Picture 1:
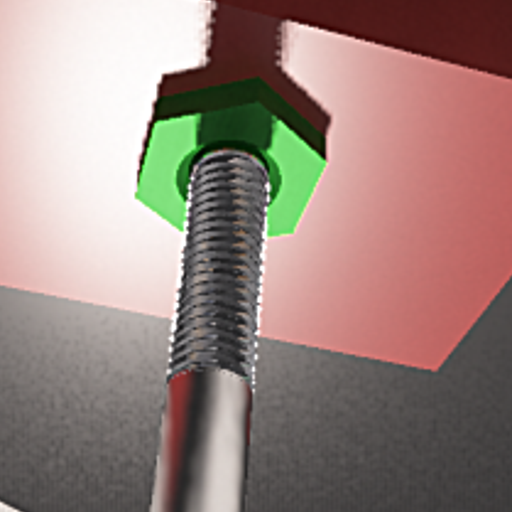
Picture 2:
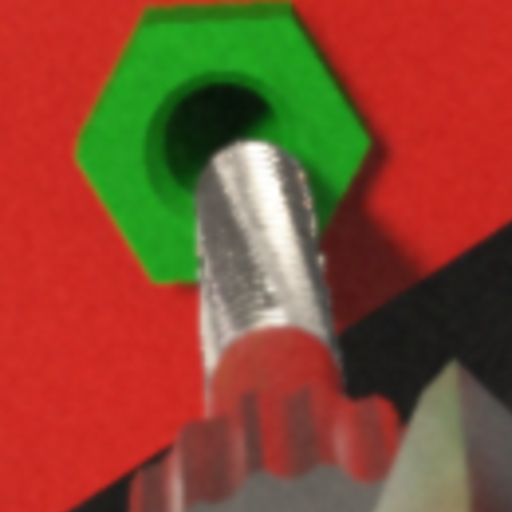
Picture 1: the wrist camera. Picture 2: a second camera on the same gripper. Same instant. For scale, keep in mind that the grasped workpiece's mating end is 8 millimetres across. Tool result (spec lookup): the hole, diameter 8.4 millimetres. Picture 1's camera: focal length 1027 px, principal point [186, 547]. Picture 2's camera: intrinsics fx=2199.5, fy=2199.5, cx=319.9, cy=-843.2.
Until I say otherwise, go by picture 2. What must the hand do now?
Swing the grasped workpiece's tail end 2 degrees left, pivoting on its leading end. Move the grasped workpiece 2 mm left and 2 mm closer to the camera. Then slide it straight in.
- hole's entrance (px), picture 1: [228, 181]
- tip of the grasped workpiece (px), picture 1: [230, 178]
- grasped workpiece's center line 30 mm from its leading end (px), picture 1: [205, 430]
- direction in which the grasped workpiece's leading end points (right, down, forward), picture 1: [0.09, -0.89, 0.45]
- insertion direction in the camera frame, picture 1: [0.04, -0.89, 0.44]
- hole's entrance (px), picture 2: [222, 150]
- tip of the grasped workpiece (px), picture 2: [251, 197]
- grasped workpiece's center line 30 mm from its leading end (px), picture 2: [279, 430]
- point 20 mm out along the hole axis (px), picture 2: [221, 292]
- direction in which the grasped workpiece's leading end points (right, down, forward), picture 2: [-0.08, 0.05, 1.00]
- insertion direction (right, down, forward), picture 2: [-0.04, 0.02, 1.00]
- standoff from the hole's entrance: 3 mm
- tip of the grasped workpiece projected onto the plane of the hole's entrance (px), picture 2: [251, 180]
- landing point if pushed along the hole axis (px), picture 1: [230, 159]
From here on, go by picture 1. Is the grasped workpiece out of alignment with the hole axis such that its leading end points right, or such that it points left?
right
